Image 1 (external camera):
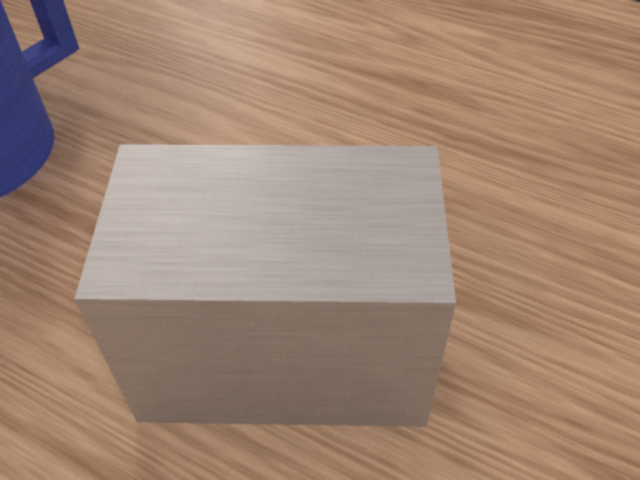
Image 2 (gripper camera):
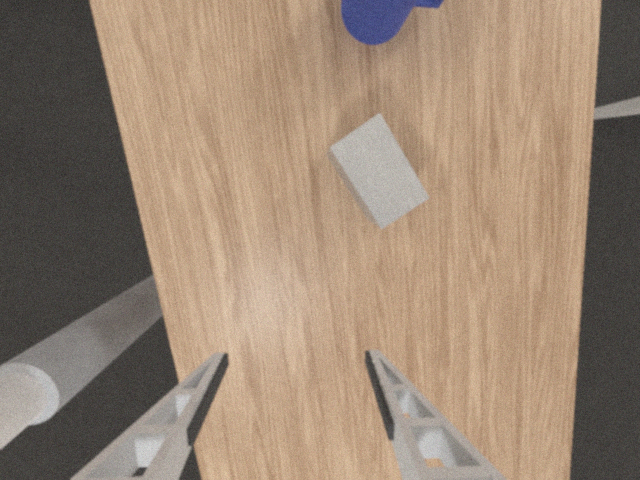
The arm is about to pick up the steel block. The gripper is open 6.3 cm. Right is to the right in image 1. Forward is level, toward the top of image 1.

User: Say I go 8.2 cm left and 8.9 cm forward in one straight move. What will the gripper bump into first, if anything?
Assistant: Nothing
